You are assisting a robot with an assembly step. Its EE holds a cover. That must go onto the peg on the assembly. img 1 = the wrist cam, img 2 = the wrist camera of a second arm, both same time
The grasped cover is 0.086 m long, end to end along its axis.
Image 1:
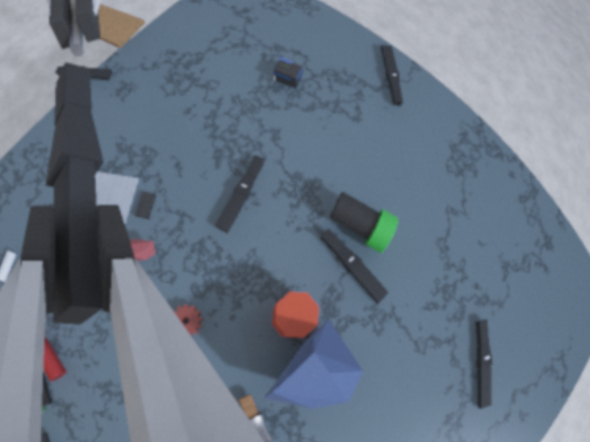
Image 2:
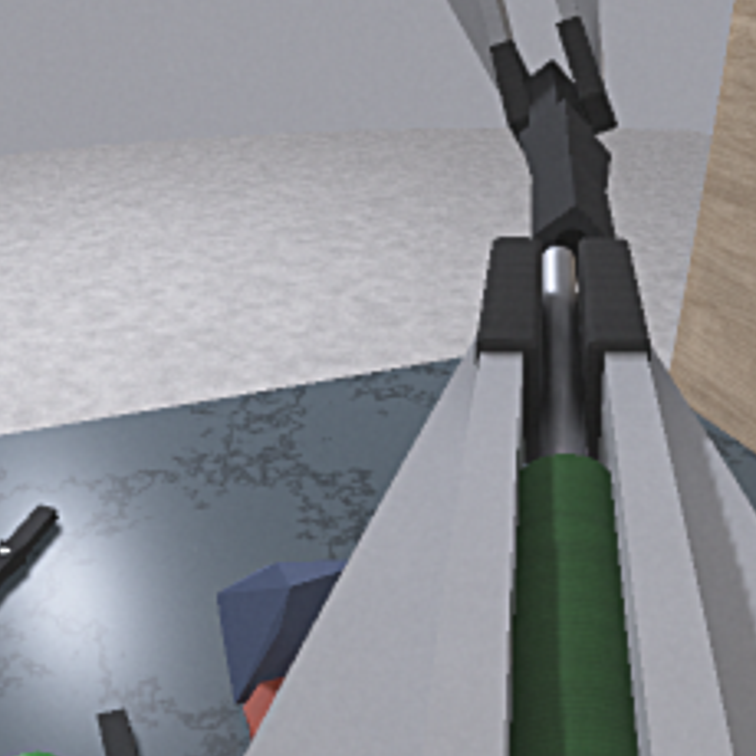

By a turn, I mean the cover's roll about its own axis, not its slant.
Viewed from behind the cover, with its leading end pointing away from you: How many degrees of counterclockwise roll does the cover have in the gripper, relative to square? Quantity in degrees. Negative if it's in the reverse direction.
-19
